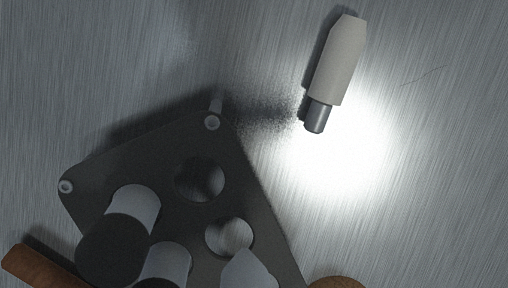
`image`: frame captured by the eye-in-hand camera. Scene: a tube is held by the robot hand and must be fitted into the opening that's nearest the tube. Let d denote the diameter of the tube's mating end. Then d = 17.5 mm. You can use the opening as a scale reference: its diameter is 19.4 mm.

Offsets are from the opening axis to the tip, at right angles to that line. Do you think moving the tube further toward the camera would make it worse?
No
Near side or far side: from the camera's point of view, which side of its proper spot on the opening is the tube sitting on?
Far side
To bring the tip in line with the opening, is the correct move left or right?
Left
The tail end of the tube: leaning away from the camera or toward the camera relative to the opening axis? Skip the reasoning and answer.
Away
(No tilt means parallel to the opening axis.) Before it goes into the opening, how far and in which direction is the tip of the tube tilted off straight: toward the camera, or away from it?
3° toward the camera
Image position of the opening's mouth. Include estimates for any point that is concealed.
(228, 238)
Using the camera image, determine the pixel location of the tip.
(244, 252)
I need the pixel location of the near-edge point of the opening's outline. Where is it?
(228, 216)
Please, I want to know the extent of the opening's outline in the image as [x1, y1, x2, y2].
[204, 216, 253, 259]
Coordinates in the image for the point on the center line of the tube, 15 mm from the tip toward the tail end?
(244, 276)
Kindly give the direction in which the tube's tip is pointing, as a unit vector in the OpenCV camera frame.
[-0.02, -0.37, 0.93]
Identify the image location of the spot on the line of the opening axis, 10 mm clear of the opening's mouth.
(228, 252)
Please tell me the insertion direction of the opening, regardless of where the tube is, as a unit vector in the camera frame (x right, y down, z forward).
[-0.02, -0.32, 0.95]
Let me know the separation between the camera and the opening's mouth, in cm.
17.4 cm
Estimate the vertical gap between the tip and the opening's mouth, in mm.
2.7 mm
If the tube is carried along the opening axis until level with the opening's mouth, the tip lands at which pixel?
(244, 248)
